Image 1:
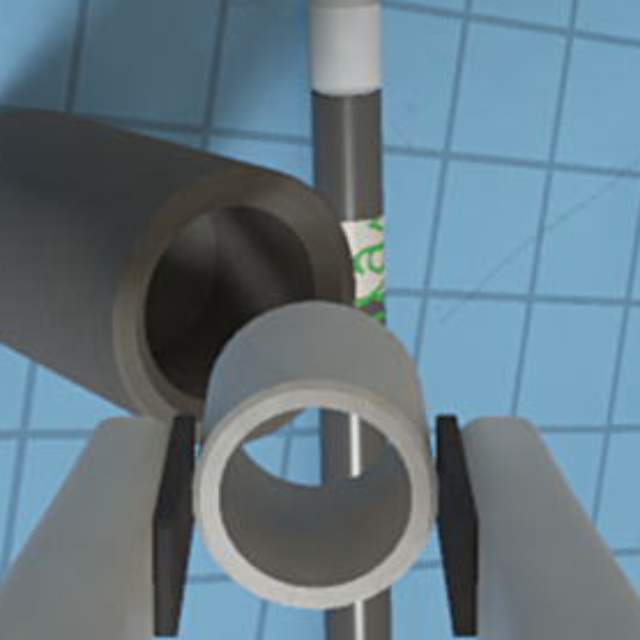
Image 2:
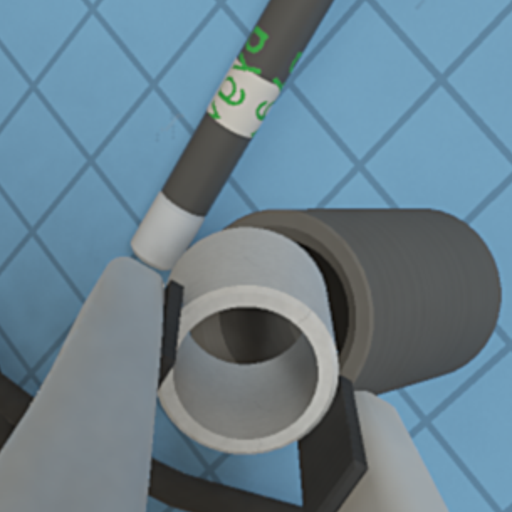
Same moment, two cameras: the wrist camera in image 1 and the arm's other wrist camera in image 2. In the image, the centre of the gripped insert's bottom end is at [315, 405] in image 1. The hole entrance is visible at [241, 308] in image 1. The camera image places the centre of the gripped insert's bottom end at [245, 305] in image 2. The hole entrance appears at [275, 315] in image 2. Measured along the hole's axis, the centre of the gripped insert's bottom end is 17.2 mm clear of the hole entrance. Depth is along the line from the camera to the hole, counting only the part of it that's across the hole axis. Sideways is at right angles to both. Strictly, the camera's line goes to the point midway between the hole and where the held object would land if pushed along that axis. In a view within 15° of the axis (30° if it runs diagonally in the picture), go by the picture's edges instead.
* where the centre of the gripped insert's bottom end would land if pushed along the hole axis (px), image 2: [309, 297]
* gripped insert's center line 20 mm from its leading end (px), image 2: [245, 370]
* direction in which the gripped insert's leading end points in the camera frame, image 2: [0.00, -0.39, 0.92]

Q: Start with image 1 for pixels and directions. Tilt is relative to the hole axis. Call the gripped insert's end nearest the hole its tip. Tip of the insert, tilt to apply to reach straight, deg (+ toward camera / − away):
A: 29°
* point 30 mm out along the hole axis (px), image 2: [152, 333]
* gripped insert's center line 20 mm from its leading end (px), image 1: [315, 493]

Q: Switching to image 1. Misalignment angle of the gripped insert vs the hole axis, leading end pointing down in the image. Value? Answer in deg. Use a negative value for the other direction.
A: -18
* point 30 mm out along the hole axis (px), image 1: [420, 379]
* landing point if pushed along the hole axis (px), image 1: [220, 362]

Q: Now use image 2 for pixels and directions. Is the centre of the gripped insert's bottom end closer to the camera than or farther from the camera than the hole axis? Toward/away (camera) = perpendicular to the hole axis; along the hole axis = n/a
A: closer

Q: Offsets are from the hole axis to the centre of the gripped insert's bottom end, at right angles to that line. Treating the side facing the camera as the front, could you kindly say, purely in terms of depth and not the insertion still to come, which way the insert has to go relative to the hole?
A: Toward the back
